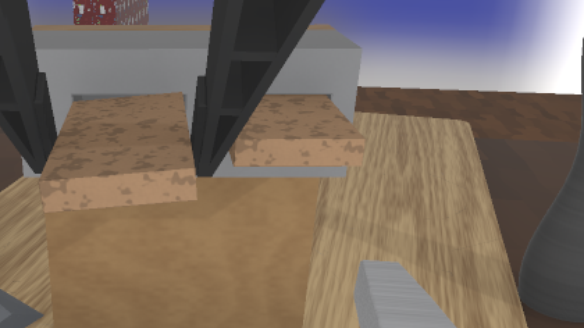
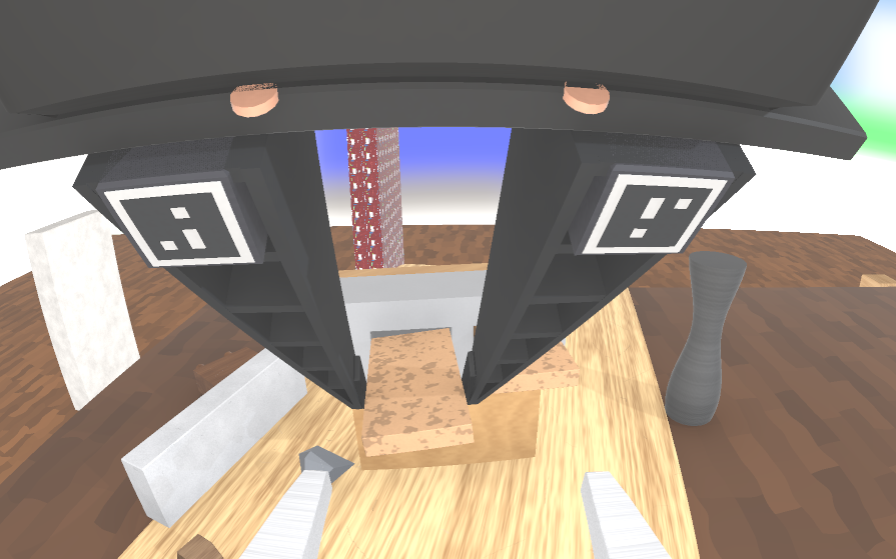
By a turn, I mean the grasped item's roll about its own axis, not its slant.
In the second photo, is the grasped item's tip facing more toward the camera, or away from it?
Away
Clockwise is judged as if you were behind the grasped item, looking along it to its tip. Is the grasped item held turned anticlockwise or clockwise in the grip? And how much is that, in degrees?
Anticlockwise, 6°
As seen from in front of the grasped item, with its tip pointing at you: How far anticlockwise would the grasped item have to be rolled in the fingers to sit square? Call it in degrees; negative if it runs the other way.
6
